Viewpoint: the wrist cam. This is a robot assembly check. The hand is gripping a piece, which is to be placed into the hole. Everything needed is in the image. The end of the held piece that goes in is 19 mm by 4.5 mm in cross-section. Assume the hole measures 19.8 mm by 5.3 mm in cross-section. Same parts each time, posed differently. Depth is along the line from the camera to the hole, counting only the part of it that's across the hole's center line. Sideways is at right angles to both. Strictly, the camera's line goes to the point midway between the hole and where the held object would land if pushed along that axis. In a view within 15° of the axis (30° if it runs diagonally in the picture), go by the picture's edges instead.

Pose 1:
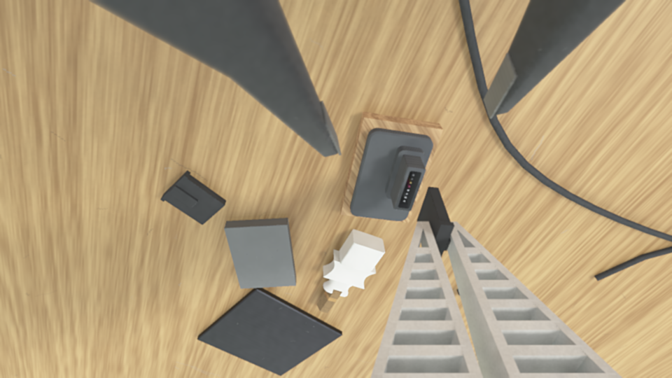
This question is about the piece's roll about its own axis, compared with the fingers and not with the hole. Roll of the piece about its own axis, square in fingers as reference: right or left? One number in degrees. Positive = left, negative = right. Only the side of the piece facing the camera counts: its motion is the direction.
-8

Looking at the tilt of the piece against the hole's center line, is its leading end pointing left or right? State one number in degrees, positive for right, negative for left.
+2

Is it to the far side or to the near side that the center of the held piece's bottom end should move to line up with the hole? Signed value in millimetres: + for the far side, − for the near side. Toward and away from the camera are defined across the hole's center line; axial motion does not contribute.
-5.5

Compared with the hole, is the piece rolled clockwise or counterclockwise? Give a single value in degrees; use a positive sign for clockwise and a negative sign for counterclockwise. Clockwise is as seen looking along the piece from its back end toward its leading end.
-3
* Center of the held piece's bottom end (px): (427, 204)
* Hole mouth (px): (409, 190)
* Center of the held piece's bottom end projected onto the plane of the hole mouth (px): (424, 196)

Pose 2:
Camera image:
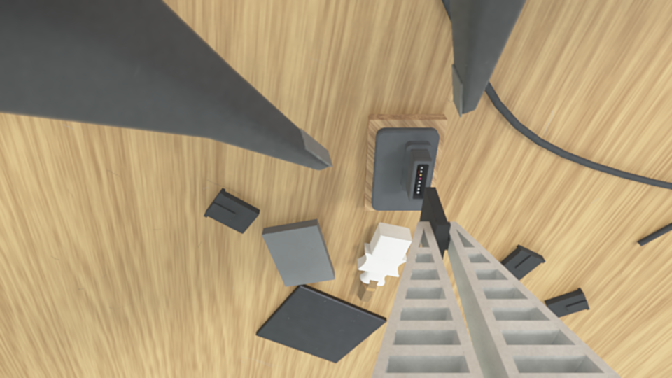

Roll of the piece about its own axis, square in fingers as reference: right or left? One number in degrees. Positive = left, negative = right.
0

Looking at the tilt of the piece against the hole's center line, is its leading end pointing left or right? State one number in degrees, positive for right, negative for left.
0

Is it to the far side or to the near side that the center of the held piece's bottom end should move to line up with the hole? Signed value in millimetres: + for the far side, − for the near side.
0.0

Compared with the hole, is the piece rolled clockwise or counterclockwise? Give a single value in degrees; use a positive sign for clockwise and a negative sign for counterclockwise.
0
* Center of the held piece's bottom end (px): (427, 204)
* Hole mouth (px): (420, 182)
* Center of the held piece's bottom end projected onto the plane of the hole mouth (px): (420, 182)

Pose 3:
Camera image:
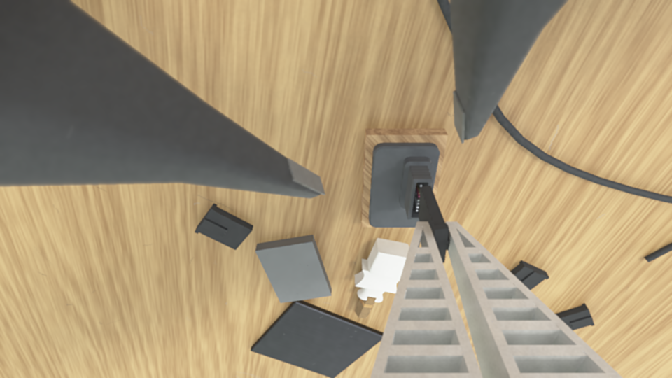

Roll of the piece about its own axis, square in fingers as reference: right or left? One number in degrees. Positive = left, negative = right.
+6

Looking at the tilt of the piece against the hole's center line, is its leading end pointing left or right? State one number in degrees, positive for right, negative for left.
-2

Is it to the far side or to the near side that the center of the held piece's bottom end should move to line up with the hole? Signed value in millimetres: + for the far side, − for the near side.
+2.7

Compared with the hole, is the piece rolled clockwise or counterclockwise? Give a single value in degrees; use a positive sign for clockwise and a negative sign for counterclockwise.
-6
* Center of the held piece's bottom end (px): (424, 202)
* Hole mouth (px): (419, 200)
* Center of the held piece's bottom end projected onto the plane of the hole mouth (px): (422, 195)

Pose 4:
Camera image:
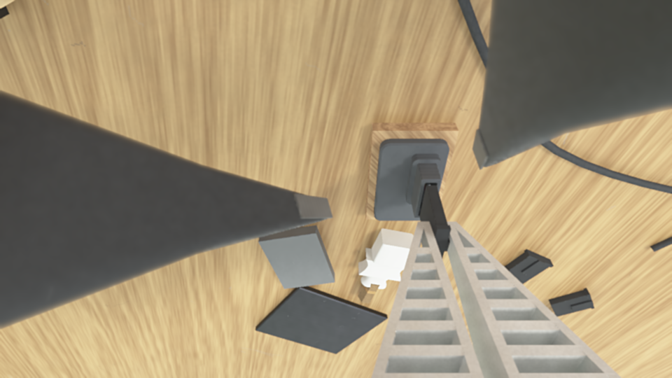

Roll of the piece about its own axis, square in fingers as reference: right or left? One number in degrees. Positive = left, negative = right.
0

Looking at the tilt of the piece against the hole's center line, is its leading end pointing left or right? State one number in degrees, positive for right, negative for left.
0

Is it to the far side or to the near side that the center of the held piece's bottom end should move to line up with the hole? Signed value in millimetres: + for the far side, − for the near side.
0.0

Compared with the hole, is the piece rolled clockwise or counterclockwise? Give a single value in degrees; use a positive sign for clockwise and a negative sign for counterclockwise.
0
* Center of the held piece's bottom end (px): (427, 201)
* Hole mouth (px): (427, 200)
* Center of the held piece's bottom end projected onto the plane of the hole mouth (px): (427, 200)

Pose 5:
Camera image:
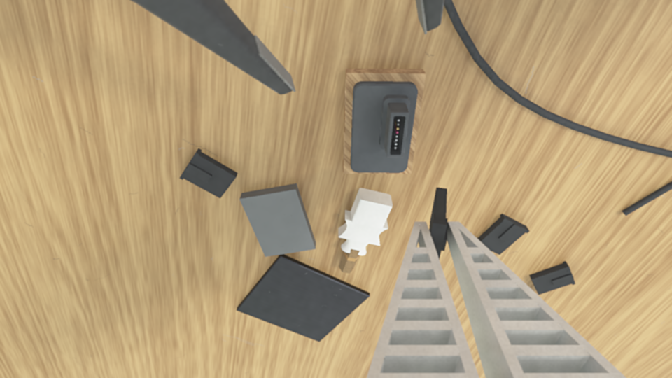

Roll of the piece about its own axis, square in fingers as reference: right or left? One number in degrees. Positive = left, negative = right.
0

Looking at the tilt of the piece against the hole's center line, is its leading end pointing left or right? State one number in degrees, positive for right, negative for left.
+13

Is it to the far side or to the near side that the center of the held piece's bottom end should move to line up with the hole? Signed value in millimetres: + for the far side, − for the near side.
-23.9

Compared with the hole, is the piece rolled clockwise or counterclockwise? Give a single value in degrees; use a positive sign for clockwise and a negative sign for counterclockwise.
-1
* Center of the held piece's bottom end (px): (438, 205)
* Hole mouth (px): (397, 136)
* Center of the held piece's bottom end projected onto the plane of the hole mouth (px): (426, 172)

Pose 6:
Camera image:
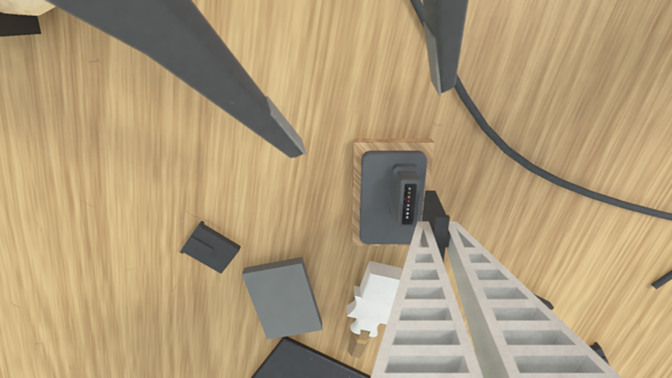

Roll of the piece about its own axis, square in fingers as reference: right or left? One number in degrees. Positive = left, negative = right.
0

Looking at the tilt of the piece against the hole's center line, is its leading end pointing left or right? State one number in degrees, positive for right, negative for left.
+2

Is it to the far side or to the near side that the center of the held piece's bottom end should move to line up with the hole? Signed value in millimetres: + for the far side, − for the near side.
-4.9

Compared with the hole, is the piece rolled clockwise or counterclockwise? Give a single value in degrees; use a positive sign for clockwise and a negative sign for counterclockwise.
0
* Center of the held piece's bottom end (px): (428, 210)
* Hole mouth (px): (409, 204)
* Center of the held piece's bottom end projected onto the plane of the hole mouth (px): (427, 208)

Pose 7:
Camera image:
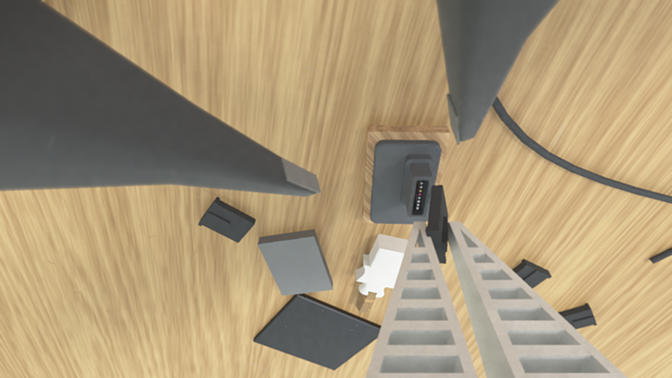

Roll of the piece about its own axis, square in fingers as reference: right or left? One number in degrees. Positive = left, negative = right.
+18

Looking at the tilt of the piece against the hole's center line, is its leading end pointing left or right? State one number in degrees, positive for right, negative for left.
+15

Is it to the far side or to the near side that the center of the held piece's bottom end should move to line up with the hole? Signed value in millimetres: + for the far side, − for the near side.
+1.2

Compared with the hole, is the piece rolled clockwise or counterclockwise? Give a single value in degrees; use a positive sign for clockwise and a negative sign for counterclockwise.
-17
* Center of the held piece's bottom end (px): (440, 200)
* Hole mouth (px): (420, 198)
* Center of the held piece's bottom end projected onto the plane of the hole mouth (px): (437, 191)

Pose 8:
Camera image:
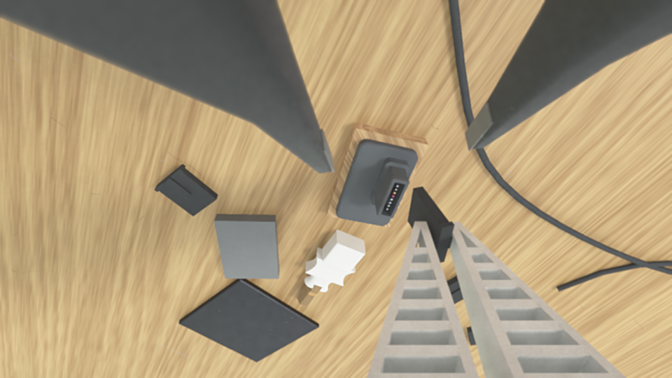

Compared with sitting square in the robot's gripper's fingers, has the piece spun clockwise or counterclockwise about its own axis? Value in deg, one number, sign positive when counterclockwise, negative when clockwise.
0

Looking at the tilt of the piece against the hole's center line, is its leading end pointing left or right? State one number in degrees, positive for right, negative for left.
-14

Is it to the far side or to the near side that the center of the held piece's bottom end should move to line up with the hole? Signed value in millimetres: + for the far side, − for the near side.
+6.3

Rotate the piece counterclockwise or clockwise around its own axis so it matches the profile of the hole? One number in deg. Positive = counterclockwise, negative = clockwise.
-15
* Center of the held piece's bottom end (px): (414, 204)
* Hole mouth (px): (392, 199)
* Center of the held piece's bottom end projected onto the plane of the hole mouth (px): (408, 184)
